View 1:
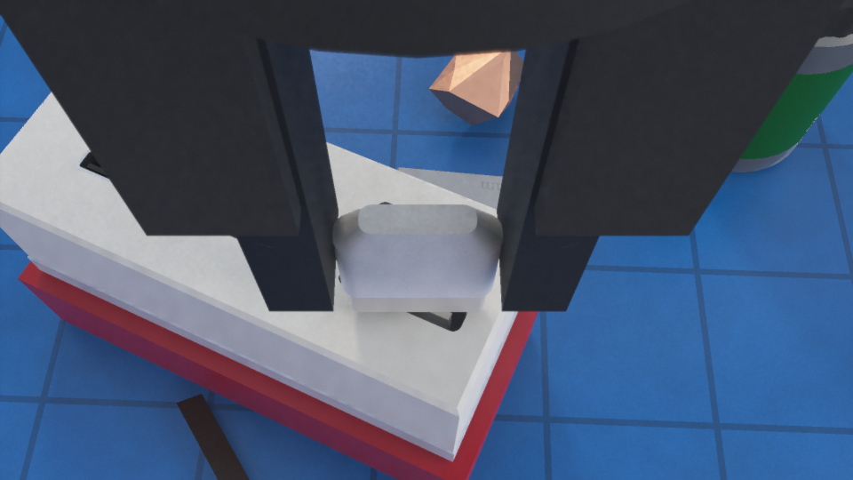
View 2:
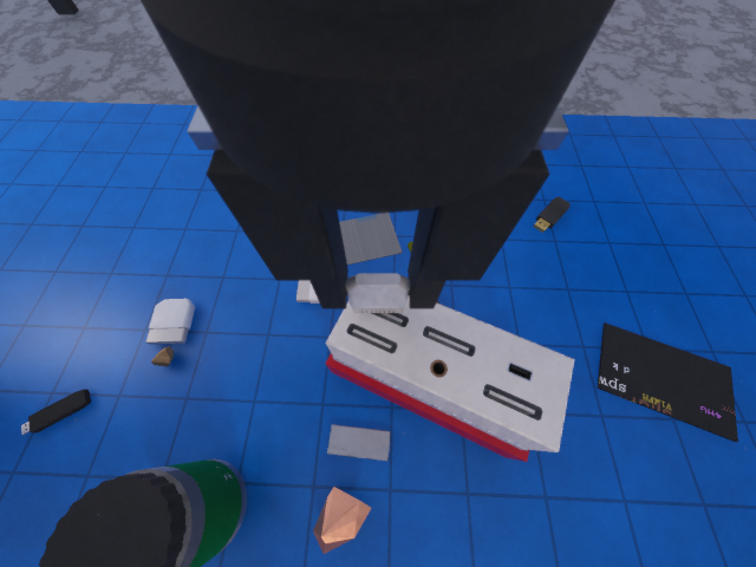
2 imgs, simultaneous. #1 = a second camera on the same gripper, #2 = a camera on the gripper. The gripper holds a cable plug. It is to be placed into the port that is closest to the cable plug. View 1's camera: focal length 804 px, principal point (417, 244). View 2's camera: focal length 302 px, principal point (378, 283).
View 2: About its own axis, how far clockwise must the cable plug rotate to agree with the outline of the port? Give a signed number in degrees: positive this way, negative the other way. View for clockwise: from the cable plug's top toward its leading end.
+25

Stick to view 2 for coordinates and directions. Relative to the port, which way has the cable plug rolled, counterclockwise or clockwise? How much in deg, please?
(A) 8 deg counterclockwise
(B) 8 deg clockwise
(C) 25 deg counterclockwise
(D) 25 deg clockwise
C

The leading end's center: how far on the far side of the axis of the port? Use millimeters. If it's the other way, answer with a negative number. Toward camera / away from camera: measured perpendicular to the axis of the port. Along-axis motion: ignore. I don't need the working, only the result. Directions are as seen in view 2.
+2.1

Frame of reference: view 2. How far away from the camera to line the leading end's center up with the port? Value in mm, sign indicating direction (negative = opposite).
-2.1

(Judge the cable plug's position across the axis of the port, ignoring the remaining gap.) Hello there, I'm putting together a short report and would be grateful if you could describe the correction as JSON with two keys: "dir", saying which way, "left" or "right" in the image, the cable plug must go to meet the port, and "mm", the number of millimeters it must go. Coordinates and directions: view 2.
{"dir": "right", "mm": 3.8}

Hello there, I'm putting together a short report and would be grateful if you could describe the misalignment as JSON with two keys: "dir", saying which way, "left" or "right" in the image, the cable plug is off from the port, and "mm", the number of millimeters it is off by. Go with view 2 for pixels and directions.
{"dir": "left", "mm": 3.8}
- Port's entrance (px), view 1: (402, 294)
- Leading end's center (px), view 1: (417, 299)
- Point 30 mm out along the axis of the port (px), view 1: (399, 237)
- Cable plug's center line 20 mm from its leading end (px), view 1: (417, 263)
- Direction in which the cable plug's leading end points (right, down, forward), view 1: [0.00, 0.45, 0.89]
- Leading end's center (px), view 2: (378, 308)
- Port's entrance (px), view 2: (383, 312)
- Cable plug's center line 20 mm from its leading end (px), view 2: (378, 295)
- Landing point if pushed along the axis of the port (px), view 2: (378, 309)
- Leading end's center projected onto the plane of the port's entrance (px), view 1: (417, 303)
